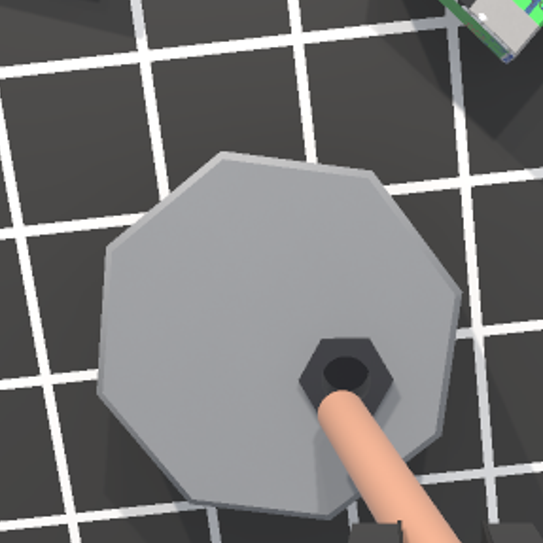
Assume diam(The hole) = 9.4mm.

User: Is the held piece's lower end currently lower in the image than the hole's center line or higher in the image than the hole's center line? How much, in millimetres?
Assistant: 5.6 mm lower
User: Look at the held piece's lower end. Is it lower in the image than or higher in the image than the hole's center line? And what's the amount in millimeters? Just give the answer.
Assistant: 5.6 mm lower
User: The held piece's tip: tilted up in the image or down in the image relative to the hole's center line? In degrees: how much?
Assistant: 9 degrees up
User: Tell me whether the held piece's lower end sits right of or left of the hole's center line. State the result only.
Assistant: Left
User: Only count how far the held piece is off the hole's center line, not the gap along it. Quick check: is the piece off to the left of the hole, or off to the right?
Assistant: It's off to the left.
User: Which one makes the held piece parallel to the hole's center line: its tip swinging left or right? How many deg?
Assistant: 12 degrees right
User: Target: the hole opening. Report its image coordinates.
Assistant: (345, 381)
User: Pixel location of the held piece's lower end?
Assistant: (341, 413)
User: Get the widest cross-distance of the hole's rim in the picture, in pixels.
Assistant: 49
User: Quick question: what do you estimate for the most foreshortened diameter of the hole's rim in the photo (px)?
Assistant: 49
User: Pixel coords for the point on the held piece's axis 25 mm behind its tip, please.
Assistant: (372, 462)
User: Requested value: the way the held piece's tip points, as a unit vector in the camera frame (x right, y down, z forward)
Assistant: [-0.23, -0.43, 0.87]
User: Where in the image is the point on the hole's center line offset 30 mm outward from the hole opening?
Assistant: (346, 409)
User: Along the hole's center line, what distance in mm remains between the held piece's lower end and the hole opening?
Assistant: Unclear from nearly end-on: about 0 to 12 mm. A look from the side would settle it.
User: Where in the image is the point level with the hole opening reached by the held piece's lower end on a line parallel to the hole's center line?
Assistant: (341, 410)
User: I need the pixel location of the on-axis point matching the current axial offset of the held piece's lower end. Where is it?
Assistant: (345, 384)
